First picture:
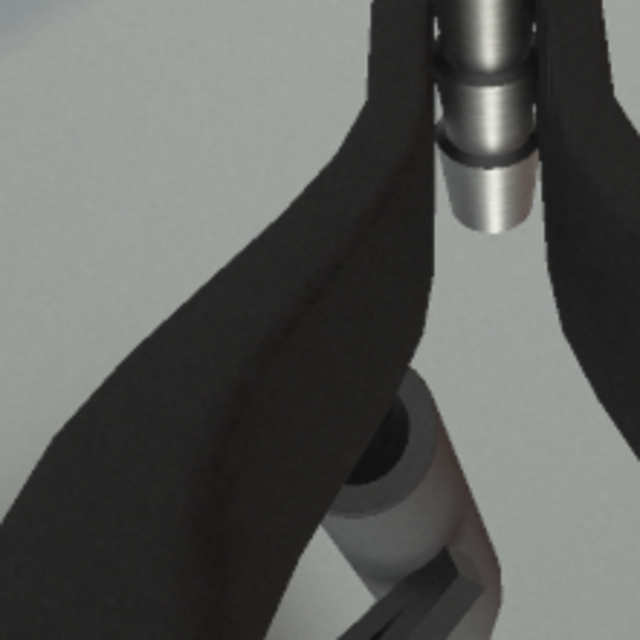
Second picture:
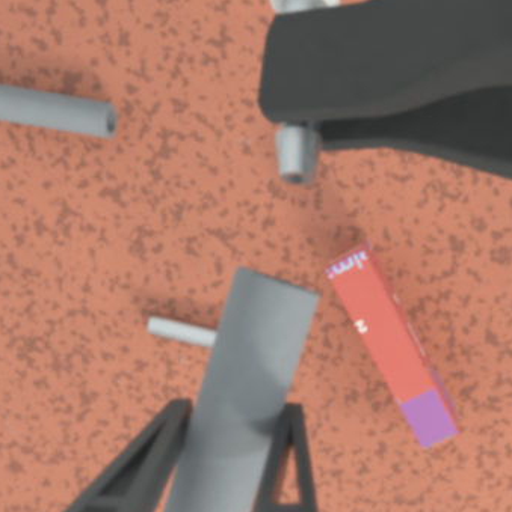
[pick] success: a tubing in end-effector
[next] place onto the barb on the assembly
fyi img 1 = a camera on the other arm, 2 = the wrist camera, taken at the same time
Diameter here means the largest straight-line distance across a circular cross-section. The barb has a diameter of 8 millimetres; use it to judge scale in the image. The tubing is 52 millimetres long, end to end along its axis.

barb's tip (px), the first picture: (491, 202)
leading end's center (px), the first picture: (358, 430)
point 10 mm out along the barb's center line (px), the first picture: (494, 295)
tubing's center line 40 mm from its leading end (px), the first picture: (425, 552)
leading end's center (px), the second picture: (279, 279)
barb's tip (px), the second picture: (297, 179)
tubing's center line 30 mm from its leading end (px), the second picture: (221, 462)
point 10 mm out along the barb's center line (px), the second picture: (294, 237)
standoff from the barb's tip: 0.0202 m
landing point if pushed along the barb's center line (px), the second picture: (284, 148)
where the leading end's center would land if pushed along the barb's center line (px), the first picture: (338, 249)
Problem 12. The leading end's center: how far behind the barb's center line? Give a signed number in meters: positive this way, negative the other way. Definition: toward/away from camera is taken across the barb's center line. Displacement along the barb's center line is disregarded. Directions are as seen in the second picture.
-0.0119
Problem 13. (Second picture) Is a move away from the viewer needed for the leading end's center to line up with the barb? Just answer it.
yes
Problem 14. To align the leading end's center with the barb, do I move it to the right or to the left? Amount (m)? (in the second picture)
right, 0.0022 m
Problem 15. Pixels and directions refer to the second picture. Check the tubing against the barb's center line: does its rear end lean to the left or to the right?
left
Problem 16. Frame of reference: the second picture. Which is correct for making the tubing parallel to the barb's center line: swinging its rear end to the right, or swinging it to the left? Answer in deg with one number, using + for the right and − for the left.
15.0
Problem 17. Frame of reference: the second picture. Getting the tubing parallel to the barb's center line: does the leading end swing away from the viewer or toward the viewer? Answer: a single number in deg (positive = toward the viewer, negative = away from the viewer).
-15.4
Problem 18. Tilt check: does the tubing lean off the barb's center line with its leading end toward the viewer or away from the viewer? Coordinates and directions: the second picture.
toward
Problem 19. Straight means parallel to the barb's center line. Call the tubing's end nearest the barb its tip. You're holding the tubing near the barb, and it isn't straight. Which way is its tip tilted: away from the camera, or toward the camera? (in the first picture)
toward
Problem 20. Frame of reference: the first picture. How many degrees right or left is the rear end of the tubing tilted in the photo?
6.3° right.
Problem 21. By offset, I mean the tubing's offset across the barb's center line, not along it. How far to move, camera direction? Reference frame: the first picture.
3.4 mm away from the camera.
